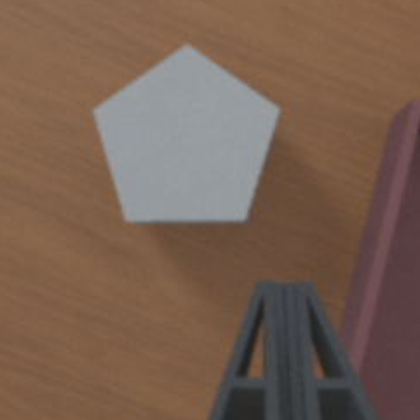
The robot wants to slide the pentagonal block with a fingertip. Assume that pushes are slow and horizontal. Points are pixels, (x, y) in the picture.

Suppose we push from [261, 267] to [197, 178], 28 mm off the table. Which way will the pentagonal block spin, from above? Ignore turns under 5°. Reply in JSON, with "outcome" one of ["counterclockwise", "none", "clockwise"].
{"outcome": "none"}
